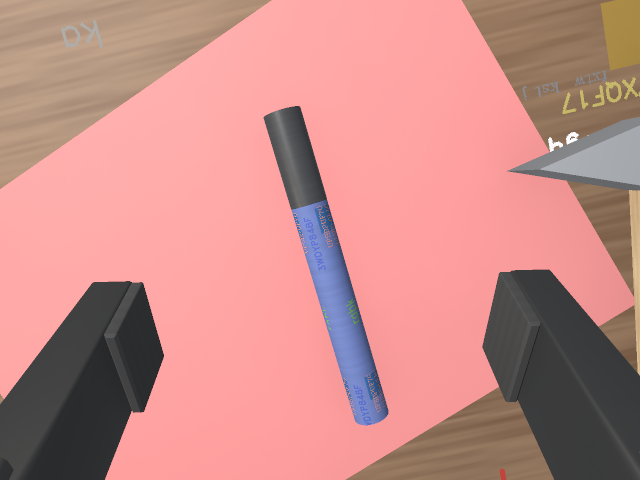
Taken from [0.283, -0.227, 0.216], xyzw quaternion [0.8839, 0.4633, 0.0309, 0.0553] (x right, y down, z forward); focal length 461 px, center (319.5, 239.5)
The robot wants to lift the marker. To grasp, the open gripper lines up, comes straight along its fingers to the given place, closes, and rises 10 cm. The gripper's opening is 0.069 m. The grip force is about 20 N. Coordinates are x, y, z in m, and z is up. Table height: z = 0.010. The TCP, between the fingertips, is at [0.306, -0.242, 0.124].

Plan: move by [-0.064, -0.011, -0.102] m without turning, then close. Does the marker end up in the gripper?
No.

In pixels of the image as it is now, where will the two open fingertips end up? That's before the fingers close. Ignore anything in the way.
[126, 137] and [293, 133]
